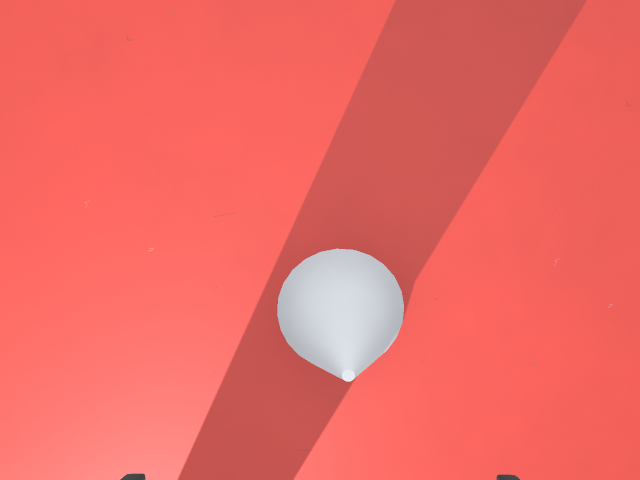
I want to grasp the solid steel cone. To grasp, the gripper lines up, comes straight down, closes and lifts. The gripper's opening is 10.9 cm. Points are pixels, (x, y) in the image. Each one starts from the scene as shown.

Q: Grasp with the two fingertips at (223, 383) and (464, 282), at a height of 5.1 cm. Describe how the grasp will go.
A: It slips out as the fingers close.

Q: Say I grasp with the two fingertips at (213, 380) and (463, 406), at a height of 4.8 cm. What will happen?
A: The fingers miss it, and close on air.
